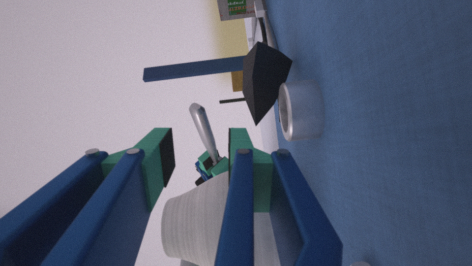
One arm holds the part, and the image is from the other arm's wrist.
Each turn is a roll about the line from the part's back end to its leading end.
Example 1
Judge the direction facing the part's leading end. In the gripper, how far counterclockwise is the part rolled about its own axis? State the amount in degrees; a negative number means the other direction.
12
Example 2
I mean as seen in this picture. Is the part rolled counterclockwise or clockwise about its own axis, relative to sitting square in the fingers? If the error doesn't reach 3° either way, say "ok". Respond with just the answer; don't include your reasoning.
counterclockwise
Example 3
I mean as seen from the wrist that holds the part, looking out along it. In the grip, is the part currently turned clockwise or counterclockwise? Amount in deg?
12° clockwise
